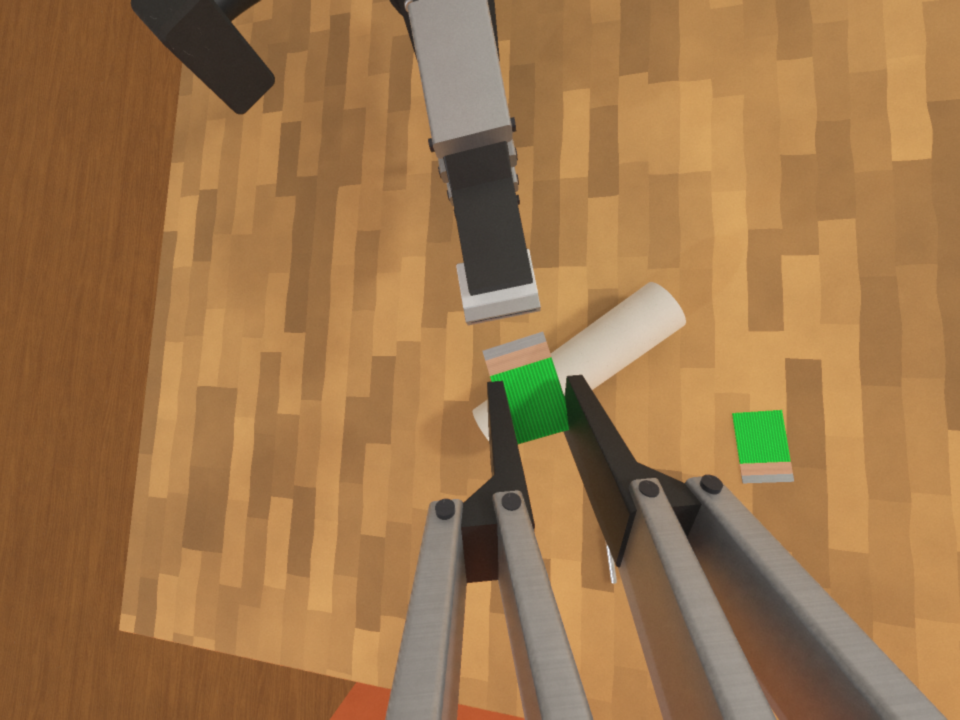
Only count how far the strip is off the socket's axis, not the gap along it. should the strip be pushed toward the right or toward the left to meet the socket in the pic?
toward the left

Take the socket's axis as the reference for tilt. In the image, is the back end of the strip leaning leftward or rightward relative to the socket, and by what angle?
Rightward, 7°

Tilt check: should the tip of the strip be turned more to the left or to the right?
right

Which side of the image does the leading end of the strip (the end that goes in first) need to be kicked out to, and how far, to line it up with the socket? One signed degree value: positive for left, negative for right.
-7°
